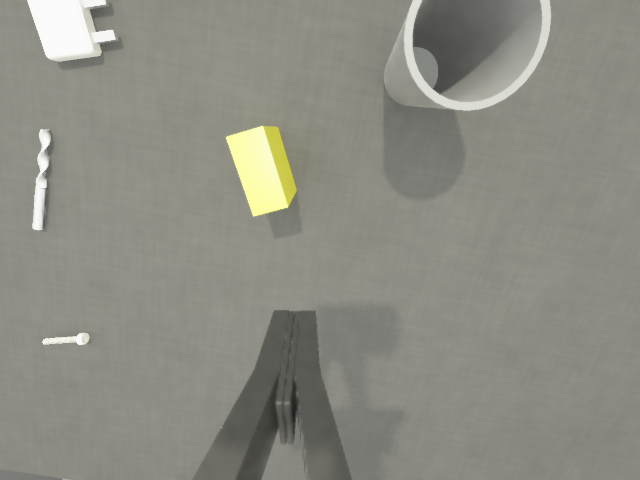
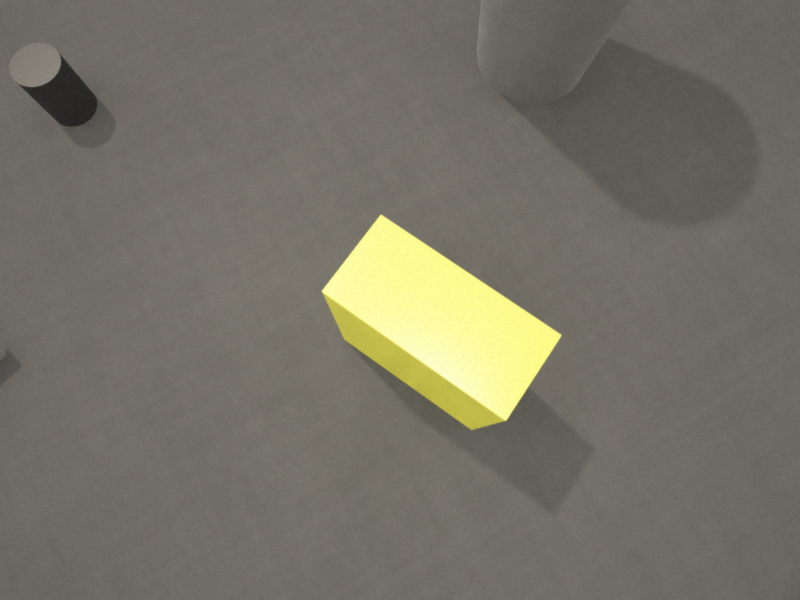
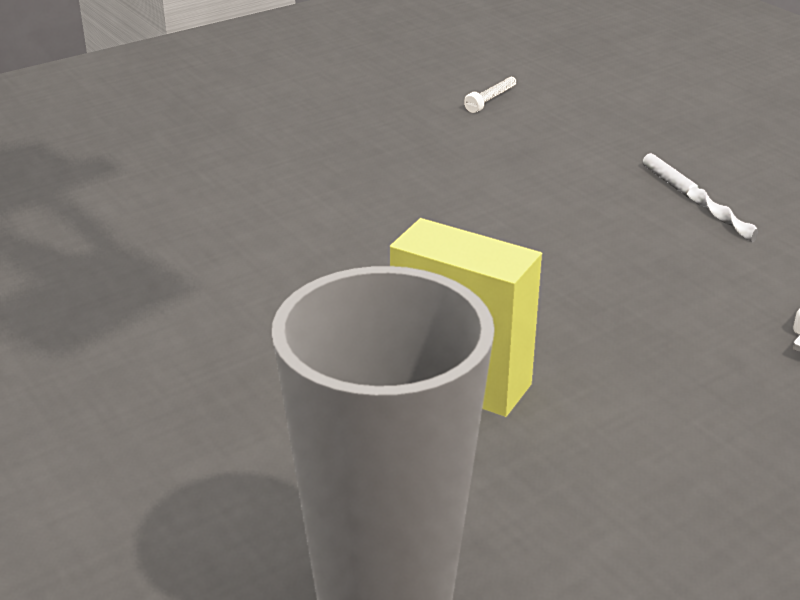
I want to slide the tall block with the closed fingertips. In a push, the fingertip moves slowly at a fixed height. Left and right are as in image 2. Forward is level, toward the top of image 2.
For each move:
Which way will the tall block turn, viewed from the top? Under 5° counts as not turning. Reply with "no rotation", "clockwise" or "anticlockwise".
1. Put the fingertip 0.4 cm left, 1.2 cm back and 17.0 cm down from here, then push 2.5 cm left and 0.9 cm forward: no rotation
